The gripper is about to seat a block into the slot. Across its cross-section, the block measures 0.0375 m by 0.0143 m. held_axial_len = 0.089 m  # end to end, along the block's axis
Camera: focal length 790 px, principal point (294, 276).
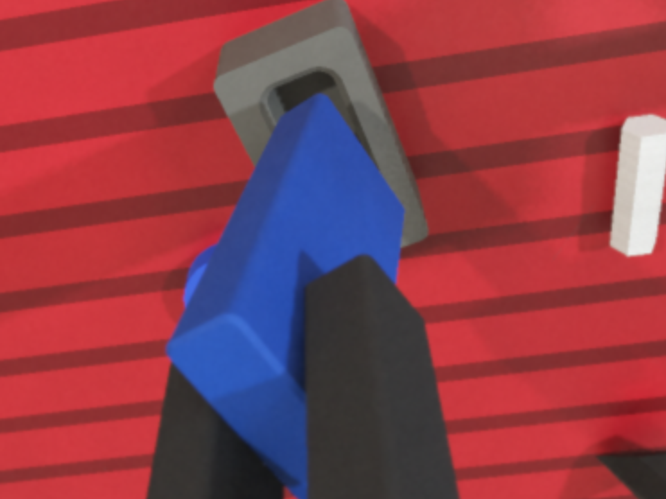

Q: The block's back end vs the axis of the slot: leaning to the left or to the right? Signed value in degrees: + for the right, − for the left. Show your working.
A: Tip at (342, 166)
50 mm back along its center line: (311, 278)
If it were straight, that would be at (355, 296)
The difference has a component of 42.2 px to the left
At about 5.22 px/mm, that's 42.2 / 5.22 = 8.1 mm
Its back end leans asin(8.1 / 50) = 9° that way, so its tip points to the right
So: -9

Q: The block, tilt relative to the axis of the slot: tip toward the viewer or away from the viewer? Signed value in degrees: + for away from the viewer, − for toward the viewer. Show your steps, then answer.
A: Tip at (342, 166)
50 mm back along its center line: (311, 278)
If it were straight, that would be at (355, 296)
The difference has a component of 18.8 px toward the viewer
At about 4.09 px/mm, that's 18.8 / 4.09 = 4.6 mm
Its back end leans asin(4.6 / 50) = 5° that way, so its tip points away from the viewer
So: 5

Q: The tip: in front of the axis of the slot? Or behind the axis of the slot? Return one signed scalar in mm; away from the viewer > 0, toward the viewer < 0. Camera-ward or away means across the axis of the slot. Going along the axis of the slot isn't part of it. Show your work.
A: Tip at (342, 166), slot at (325, 151)
Gap along the axis ≈ 15.6 mm
Pushed straight in, it lands at (339, 136)
Its miss has a component of 13.2 px toward the viewer
Scale that way ≈ 3.44 px/mm
Offset = 13.2 / 3.44 = 3.8 mm
So: -3.8

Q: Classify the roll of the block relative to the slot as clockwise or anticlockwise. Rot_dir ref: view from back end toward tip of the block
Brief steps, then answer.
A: Across its tip, its midline runs from (300, 107) to (382, 222)
Matched to the slot, that would run from (315, 100) to (368, 228)
So it's rolled about 13° anticlockwise
So: Anticlockwise

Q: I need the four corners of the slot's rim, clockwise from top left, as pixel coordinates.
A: (261, 96), (328, 68), (384, 201), (323, 223)

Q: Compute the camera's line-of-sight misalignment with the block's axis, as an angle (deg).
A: 26

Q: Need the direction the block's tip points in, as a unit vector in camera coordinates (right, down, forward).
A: [0.17, -0.54, 0.83]

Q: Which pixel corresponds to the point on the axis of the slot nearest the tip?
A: (327, 181)
